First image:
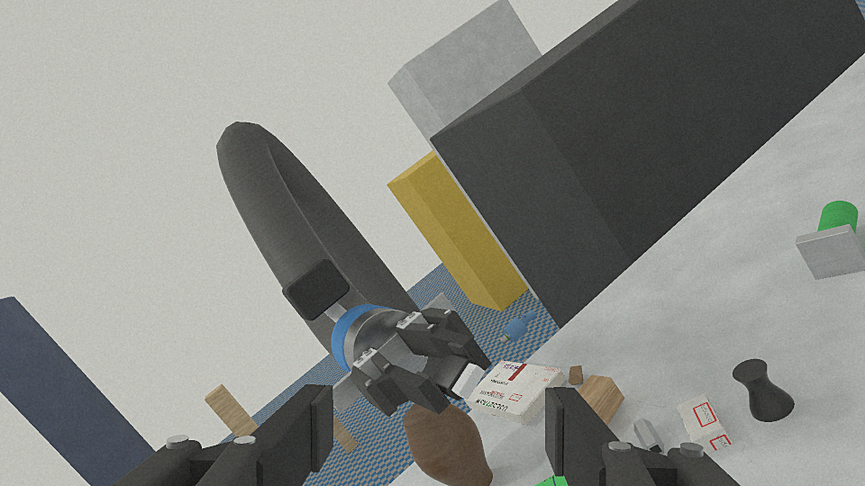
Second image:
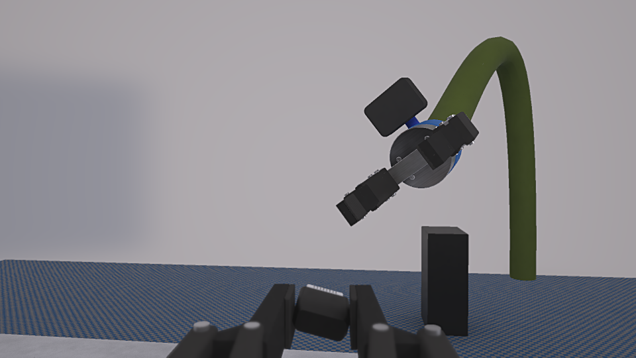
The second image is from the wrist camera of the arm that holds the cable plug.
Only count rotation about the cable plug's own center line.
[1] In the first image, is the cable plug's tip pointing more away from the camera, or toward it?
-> Toward

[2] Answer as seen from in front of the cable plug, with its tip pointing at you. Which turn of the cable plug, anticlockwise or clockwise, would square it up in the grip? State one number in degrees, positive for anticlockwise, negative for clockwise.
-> -14
